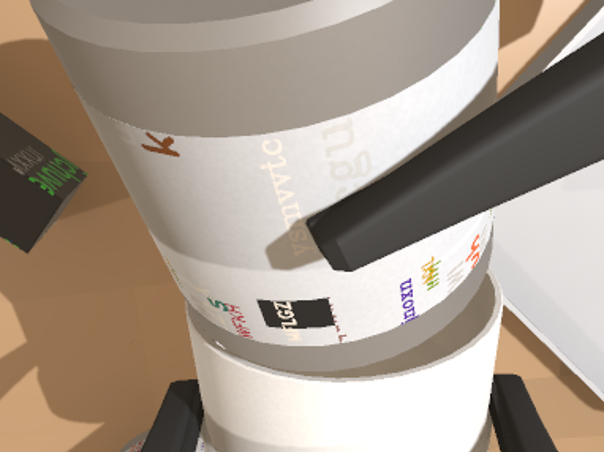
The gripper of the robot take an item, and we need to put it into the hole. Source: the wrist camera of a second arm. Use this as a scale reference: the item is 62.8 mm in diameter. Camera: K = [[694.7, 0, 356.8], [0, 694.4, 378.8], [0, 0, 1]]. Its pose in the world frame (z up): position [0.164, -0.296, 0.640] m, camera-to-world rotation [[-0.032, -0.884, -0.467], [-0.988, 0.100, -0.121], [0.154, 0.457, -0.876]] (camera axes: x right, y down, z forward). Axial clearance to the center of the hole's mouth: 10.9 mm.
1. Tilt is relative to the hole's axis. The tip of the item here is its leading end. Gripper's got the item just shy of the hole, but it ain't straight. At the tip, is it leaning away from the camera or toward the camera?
Away
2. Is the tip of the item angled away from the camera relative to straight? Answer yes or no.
yes
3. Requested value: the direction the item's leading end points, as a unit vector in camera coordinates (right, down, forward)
[0.14, 0.56, 0.82]
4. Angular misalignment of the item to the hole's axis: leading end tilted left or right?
right
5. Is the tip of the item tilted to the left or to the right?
The tip is tilted to the right.
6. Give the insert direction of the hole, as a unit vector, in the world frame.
[-0.98, 0.00, -0.17]
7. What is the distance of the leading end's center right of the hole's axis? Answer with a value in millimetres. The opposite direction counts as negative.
-2
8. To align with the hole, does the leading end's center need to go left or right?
right
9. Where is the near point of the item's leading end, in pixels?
(345, 366)
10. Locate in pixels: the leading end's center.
(335, 250)
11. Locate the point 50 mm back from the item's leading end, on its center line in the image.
(278, 6)
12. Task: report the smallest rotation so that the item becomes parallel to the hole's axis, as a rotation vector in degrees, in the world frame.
[2, 16, -10]
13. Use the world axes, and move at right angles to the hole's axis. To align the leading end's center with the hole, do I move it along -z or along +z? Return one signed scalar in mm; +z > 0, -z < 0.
-4
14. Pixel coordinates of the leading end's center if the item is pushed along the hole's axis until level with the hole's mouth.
(337, 297)
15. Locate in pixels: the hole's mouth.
(344, 287)
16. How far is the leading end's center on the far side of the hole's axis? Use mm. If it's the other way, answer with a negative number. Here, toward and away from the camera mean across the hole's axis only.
-4
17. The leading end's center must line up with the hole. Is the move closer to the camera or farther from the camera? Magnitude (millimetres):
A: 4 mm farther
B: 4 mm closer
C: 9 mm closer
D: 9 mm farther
A
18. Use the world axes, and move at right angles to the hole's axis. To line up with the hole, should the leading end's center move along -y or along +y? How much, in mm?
-y, 2 mm
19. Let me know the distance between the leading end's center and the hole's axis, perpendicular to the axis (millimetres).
5 mm
